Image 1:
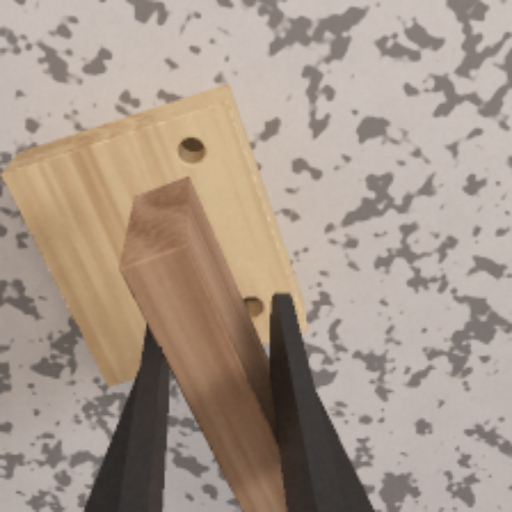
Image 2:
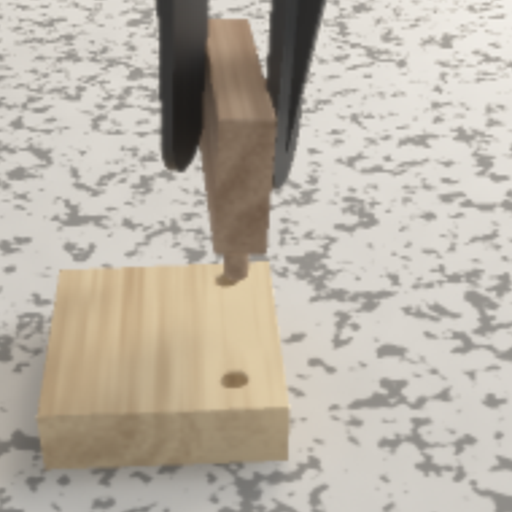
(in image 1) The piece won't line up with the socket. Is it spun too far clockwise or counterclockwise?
It's spun 2° too far counterclockwise.
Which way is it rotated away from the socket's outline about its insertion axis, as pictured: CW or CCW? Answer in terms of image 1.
CCW
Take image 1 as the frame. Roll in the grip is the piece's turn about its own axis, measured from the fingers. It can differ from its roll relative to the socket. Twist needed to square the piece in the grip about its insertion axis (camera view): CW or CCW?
CW
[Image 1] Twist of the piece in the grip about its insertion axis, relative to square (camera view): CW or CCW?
CCW
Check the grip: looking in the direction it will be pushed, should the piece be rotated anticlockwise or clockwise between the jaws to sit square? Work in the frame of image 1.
It should be rotated clockwise between the jaws.
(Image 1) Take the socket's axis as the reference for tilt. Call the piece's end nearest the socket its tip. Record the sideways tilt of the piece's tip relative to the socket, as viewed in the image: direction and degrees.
Left, 3°
